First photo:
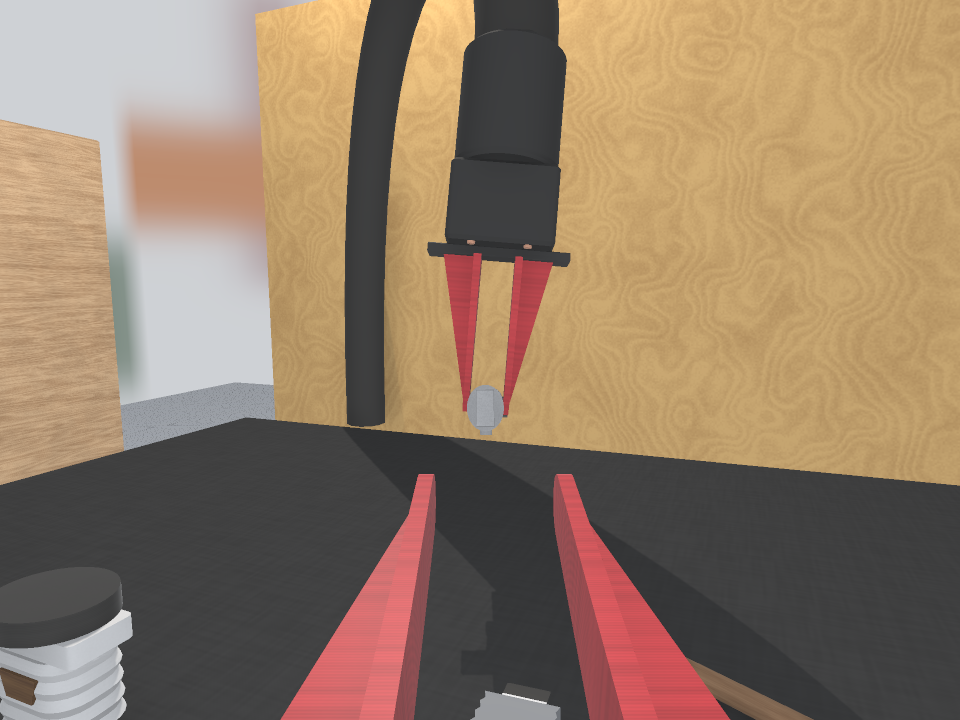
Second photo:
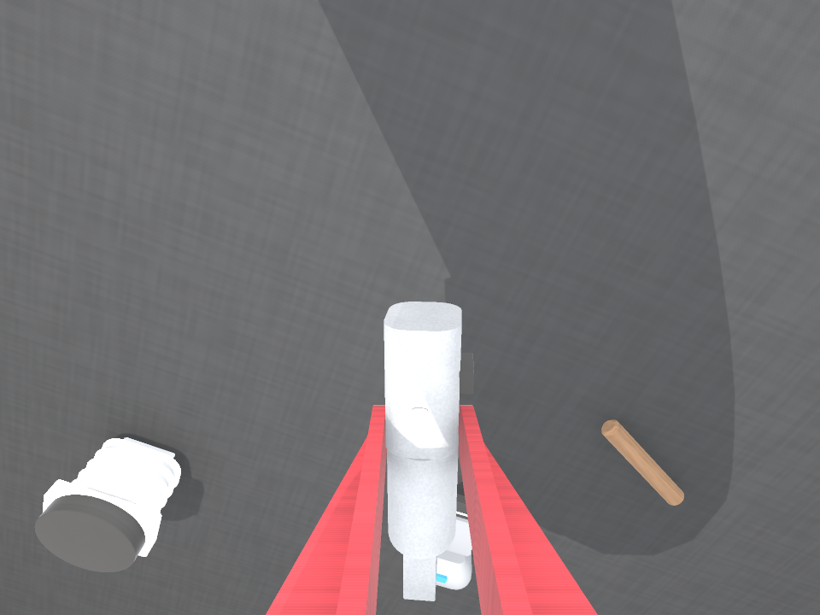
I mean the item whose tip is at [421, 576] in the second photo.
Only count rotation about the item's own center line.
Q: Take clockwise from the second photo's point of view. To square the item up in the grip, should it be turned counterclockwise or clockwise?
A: counterclockwise

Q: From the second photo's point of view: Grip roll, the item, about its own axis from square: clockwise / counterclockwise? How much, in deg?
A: clockwise, 5°

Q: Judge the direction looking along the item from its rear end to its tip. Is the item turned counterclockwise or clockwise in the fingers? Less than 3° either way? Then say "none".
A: clockwise

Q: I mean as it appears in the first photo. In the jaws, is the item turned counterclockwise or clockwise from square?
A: counterclockwise

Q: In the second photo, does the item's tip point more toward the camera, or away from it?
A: away
